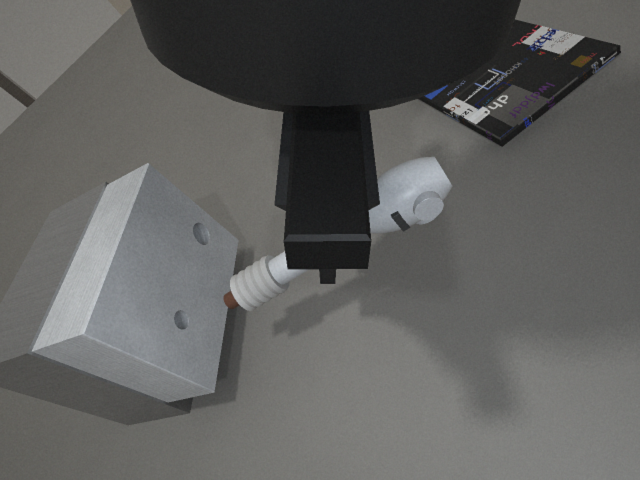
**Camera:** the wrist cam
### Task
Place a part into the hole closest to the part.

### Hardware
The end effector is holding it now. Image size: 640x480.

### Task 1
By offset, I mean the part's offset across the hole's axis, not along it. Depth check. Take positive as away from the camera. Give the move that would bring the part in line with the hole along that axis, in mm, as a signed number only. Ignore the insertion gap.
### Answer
-7
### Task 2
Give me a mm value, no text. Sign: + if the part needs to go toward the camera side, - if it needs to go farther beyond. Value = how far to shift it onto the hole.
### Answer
7
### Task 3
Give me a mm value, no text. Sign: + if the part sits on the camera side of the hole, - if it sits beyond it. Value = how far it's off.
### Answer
-7
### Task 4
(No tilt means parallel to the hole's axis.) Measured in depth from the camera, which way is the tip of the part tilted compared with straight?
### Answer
Toward the camera
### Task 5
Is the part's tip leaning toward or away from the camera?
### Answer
It's leaning toward the camera.
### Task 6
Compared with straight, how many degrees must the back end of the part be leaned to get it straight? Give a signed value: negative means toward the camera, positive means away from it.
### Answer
-4°
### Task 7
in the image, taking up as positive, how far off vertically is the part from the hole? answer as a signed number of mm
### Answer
+1 mm
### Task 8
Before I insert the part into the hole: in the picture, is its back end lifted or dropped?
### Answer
Lifted
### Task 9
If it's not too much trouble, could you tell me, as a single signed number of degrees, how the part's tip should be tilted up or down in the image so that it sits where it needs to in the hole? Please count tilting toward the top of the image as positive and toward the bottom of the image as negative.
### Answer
+12°
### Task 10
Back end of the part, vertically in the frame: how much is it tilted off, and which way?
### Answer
12°, up
